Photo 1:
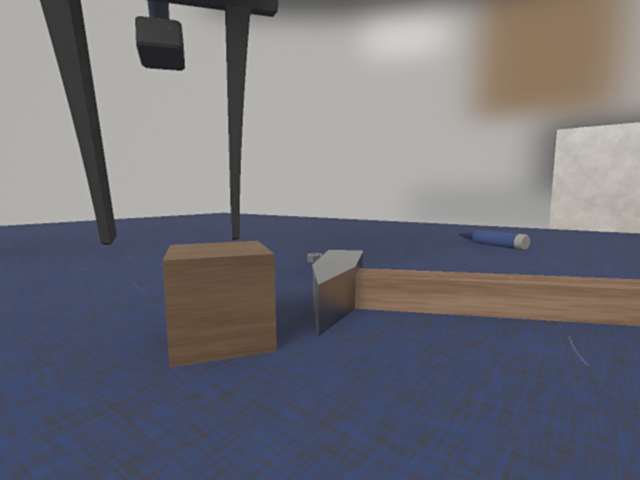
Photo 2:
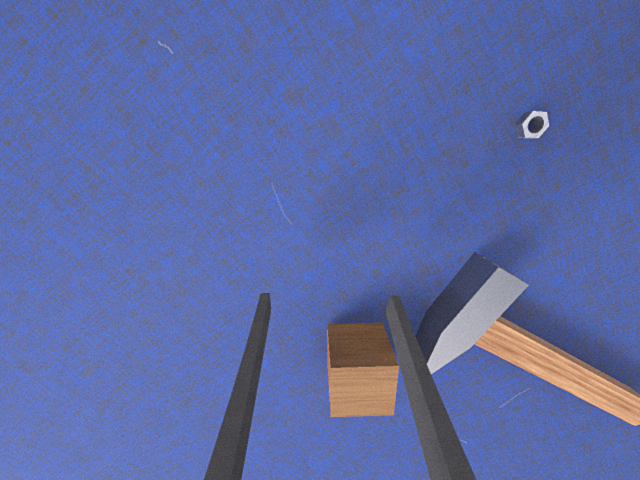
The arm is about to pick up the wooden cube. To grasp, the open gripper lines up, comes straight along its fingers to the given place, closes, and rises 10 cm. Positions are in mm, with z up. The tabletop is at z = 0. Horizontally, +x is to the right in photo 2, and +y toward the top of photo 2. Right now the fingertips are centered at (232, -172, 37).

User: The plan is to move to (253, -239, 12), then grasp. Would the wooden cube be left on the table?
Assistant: No.

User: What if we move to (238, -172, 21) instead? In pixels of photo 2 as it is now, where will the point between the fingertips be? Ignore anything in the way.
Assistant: (337, 286)
